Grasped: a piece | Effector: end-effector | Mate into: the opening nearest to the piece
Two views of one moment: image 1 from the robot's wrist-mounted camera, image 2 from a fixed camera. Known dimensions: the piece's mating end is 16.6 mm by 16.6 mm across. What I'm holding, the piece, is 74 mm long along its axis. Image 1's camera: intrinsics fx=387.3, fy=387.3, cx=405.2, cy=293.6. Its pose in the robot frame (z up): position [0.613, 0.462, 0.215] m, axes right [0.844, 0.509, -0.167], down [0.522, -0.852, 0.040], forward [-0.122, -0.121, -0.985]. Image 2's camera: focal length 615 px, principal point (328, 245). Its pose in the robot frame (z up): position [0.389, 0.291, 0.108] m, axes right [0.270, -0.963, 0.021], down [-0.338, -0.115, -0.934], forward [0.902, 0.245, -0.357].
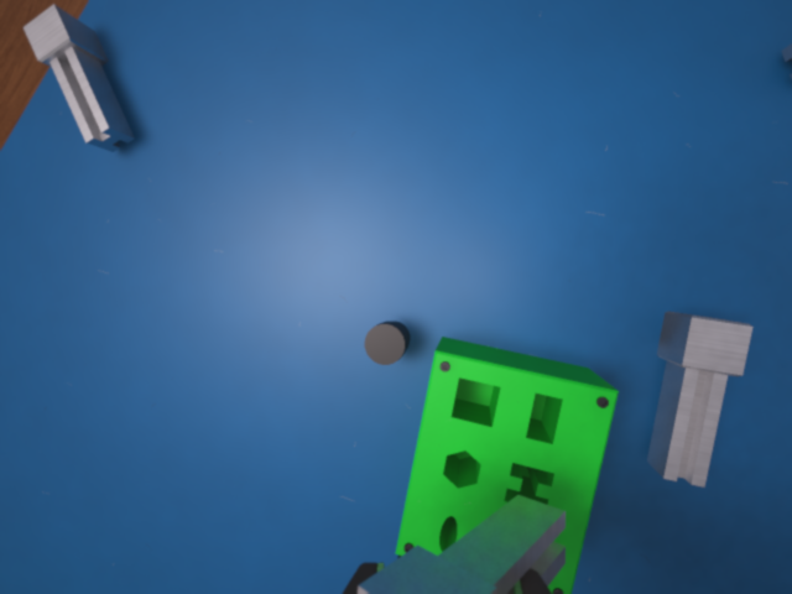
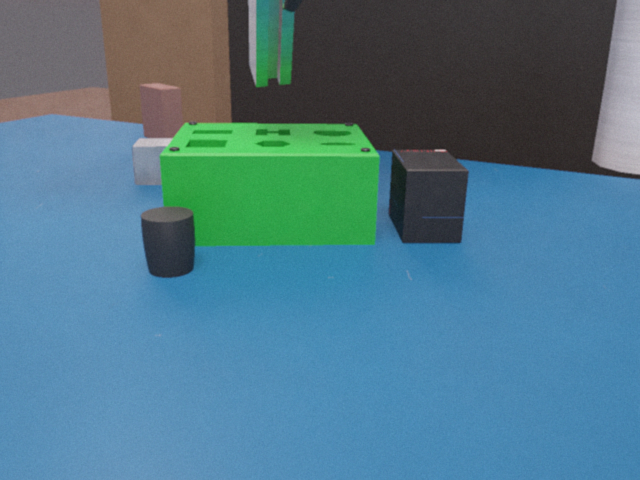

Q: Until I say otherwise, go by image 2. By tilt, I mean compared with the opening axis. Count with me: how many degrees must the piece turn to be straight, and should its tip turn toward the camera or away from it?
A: 33 degrees, toward the camera.

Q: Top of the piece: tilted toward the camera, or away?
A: Toward

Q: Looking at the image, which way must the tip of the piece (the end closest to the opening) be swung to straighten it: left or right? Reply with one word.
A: right

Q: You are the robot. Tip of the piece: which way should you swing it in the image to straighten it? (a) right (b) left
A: a

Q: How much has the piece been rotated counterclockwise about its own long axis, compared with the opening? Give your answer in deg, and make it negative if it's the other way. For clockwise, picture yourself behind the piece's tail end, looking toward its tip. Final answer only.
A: 12

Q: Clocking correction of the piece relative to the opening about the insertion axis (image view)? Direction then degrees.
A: CW 12 deg
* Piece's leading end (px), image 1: (540, 527)
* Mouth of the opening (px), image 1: (529, 487)
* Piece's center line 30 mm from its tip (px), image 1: (497, 570)
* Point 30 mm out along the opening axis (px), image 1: (542, 534)
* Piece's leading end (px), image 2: (269, 74)
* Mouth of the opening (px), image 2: (273, 132)
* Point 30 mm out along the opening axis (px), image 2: (272, 70)
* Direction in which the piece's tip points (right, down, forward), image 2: [-0.09, 0.59, 0.80]
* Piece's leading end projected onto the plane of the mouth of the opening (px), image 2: (270, 132)
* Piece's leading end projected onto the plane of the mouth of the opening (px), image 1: (528, 484)
